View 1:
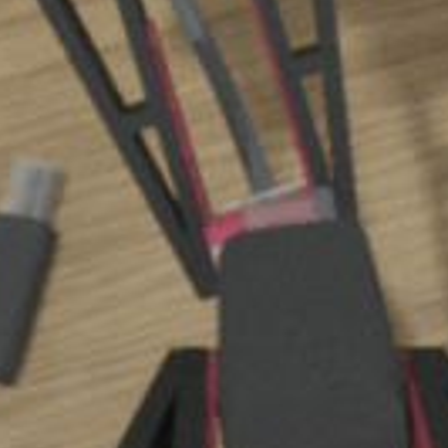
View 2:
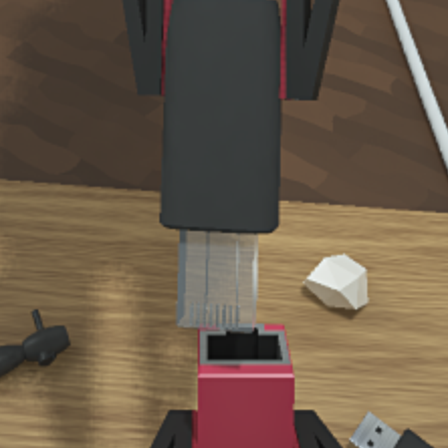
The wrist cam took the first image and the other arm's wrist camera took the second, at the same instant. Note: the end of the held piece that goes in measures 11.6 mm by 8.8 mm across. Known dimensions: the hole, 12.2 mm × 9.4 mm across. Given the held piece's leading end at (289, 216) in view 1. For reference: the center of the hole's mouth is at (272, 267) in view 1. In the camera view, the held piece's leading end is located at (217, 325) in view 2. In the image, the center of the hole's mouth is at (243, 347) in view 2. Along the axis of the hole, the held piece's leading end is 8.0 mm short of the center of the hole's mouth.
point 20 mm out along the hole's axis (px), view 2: (244, 234)
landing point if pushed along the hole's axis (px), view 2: (216, 371)
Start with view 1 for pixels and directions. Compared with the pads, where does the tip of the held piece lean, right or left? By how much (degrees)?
0 degrees
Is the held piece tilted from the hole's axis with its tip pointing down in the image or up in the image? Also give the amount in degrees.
up, 15 degrees
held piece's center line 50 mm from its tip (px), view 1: (316, 439)
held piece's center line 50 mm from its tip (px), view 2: (225, 7)
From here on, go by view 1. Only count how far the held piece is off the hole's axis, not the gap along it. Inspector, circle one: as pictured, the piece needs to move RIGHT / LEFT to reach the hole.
Left
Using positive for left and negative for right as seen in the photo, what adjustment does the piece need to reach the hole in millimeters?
+2.4 mm
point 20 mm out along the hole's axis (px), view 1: (270, 296)
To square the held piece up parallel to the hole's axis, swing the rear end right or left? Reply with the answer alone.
left
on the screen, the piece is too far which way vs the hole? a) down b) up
b
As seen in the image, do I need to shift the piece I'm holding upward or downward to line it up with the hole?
downward
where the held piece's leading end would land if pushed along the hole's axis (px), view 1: (290, 209)
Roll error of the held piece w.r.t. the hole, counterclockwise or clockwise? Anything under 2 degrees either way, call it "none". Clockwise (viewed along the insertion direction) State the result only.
clockwise
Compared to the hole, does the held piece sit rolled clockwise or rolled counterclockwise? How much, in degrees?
clockwise, 10 degrees
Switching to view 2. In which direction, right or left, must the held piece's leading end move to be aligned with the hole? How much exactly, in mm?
right, 4.3 mm
